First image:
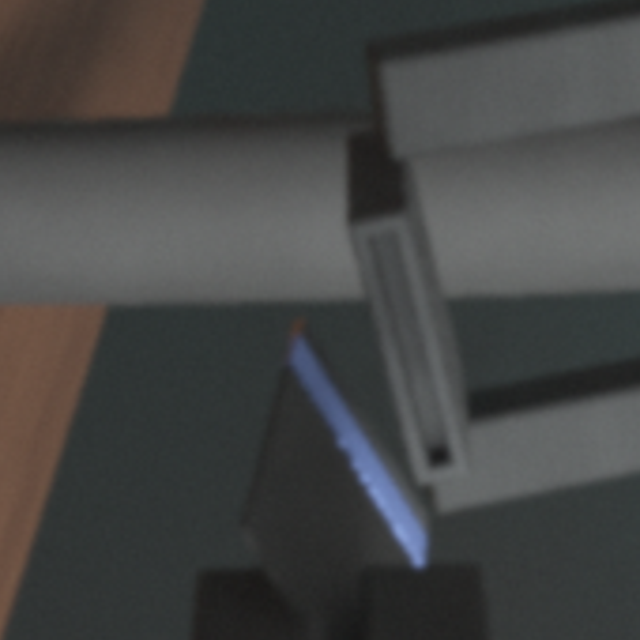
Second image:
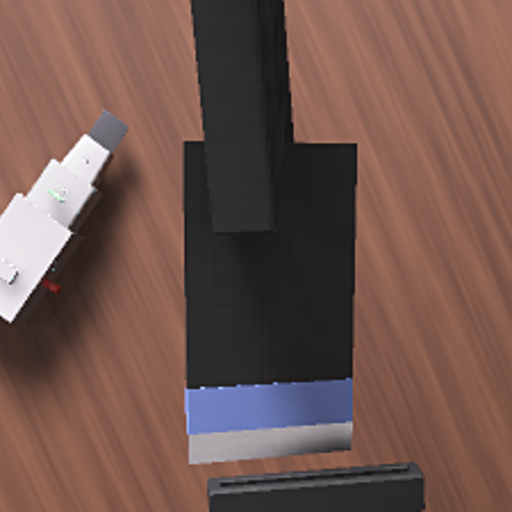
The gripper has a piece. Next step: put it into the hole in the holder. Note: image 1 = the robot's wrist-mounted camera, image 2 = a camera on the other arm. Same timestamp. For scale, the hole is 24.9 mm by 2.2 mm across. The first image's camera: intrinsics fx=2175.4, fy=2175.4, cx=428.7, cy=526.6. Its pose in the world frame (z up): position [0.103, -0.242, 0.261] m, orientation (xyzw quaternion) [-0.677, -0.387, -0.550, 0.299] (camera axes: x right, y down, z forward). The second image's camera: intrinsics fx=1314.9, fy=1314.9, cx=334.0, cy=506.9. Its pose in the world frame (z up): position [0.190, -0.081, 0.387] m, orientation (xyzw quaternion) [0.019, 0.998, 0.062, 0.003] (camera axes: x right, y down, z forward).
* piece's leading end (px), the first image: (362, 421)
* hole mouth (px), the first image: (412, 354)
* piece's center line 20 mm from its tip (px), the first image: (344, 520)
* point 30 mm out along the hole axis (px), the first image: (423, 516)
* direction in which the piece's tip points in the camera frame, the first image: [0.05, -0.47, 0.88]
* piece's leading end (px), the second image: (271, 456)
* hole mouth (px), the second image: (314, 476)
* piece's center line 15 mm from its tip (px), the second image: (271, 346)
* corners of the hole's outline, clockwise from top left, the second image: (220, 480), (406, 466), (409, 471), (221, 486)
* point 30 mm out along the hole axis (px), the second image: (304, 247)
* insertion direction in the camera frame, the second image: [0.04, 0.94, 0.35]
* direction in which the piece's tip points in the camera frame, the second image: [-0.02, 0.96, 0.27]
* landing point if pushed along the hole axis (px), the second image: (271, 464)
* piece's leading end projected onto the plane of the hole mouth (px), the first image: (362, 415)
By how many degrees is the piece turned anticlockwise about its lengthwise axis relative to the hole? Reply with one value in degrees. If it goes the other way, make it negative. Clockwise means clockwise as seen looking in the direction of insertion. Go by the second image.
17
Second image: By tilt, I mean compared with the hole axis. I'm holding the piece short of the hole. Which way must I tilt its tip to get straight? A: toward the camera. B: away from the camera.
B
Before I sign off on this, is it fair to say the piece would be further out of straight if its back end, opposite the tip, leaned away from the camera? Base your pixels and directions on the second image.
Yes
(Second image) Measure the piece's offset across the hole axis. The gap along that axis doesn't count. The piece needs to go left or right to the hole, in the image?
Right
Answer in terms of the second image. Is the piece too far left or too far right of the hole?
left
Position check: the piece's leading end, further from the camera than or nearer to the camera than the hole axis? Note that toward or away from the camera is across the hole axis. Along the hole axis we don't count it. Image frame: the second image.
further
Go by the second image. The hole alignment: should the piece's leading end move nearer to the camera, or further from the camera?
nearer
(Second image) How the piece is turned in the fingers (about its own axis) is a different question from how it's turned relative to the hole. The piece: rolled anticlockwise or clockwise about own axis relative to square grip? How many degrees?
29° anticlockwise
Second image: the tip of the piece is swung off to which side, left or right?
left
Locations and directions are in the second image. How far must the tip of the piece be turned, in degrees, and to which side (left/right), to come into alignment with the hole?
3 degrees, right
